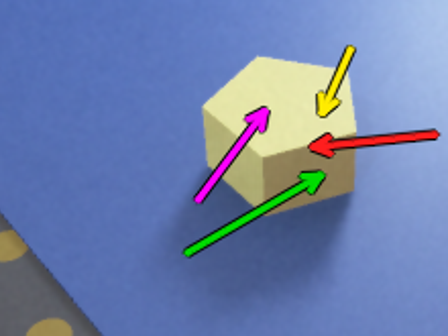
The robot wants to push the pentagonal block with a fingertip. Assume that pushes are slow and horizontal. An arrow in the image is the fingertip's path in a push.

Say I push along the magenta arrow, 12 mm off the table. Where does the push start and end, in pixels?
From (198, 199) to (264, 111)

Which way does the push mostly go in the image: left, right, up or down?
up

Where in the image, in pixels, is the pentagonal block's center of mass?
(286, 132)

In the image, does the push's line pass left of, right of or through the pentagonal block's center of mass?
Left of it

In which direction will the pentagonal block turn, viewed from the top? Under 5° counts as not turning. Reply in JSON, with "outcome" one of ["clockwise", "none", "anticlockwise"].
{"outcome": "clockwise"}
